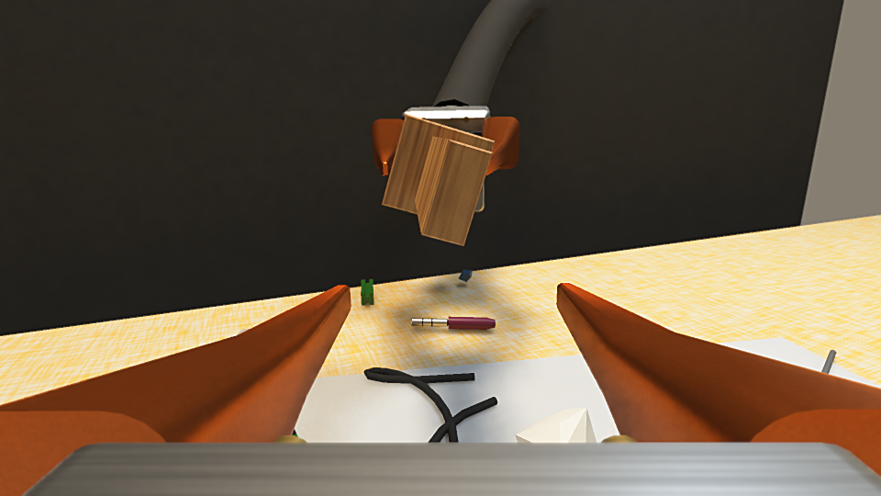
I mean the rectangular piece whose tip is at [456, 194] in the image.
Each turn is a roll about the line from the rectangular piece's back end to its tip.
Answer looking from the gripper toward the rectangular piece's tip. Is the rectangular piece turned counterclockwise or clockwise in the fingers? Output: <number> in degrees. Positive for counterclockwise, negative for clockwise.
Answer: 17

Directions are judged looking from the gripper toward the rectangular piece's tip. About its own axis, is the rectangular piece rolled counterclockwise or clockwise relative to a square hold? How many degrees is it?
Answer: Counterclockwise, 17 degrees

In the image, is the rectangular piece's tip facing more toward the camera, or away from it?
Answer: Toward
